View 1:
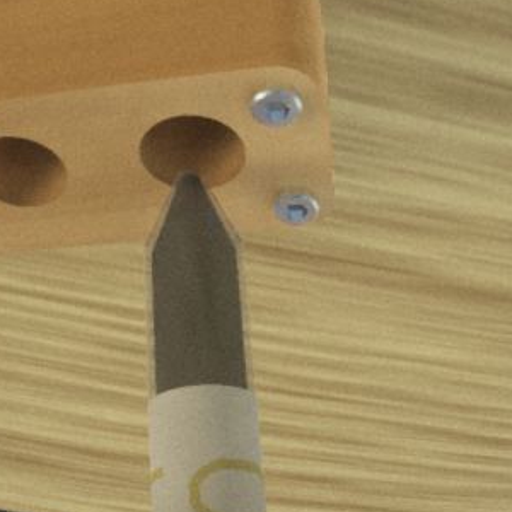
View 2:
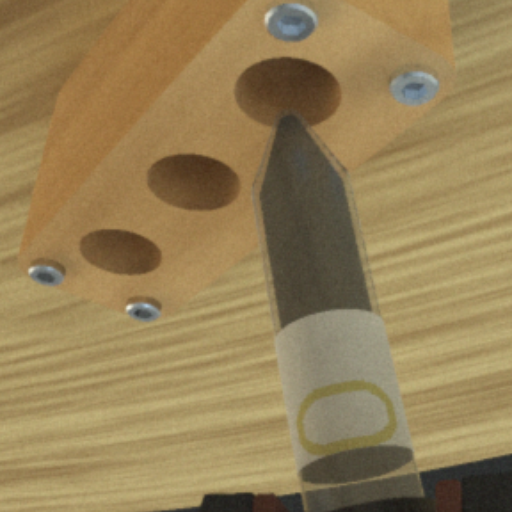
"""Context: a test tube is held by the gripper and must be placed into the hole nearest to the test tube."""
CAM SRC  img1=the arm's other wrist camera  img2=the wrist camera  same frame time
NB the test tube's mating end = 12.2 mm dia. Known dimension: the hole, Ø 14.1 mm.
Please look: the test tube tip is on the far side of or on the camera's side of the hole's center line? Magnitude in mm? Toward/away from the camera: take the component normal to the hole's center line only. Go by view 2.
far side, 0.4 mm
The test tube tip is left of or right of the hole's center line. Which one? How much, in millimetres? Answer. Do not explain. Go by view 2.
right, 0.1 mm
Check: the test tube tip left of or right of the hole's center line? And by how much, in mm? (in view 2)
right, 0.1 mm
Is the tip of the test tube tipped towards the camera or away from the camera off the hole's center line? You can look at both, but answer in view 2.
towards
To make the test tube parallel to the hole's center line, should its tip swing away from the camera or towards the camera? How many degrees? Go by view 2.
away, 2 deg
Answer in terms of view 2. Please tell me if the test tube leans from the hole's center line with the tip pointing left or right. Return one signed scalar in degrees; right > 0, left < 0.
-11
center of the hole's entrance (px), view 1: (192, 154)
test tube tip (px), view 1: (189, 174)
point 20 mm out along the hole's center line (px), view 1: (182, 276)
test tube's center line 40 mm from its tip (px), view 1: (207, 480)
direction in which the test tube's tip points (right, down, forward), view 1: [-0.07, -0.83, 0.56]
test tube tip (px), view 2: (287, 116)
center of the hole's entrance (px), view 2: (287, 94)
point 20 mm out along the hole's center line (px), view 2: (280, 221)
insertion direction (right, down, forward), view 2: [-0.02, -0.73, 0.68]
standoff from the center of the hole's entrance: 3.3 mm
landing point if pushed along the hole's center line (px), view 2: (288, 96)
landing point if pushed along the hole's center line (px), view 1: (191, 156)
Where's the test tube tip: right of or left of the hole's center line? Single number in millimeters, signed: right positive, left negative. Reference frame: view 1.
-0.2
